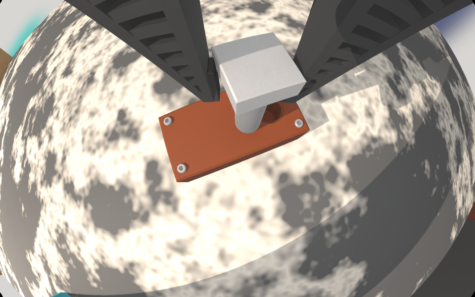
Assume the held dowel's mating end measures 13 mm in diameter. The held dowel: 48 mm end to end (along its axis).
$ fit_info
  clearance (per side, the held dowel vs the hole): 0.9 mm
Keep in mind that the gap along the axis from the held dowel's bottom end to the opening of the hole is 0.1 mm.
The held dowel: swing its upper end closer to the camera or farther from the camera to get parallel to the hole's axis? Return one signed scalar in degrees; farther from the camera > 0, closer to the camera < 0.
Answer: 0
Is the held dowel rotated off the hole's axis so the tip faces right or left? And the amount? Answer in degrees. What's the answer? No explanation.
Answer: 0 deg
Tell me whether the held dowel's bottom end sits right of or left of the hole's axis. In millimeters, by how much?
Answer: 9 mm left
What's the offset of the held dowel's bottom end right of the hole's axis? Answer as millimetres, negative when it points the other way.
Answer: -9
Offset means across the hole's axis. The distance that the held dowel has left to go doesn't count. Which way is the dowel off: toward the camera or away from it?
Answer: Toward the camera, 11 mm.
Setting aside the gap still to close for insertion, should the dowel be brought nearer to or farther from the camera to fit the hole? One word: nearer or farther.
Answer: farther
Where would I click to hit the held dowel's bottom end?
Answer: (247, 121)
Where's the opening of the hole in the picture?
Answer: (268, 108)
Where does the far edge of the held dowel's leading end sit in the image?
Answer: (251, 110)
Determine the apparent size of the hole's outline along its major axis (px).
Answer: 27
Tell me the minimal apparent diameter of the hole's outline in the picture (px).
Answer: 24
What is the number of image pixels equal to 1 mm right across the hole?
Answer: 1.8
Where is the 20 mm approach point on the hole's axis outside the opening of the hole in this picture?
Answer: (276, 90)
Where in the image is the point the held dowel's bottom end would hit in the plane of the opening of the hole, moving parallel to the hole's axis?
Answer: (247, 121)
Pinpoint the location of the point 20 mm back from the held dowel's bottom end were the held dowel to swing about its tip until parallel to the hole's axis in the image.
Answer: (250, 104)
